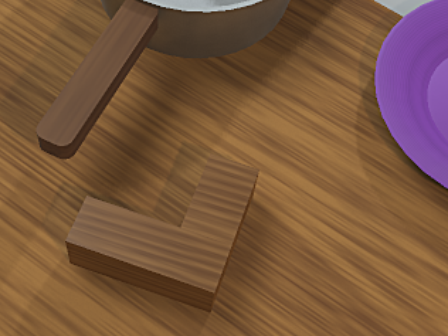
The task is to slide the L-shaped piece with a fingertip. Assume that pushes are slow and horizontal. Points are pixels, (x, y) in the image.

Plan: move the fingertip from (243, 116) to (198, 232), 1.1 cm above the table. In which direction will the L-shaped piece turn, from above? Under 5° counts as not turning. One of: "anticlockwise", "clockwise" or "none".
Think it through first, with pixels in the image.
In the image, it goes mostly down.
The center of mass is at (175, 237).
The push's line passes right of the center of mass.
Pushing down, right of the center of mass, turns it clockwise.
Answer: clockwise
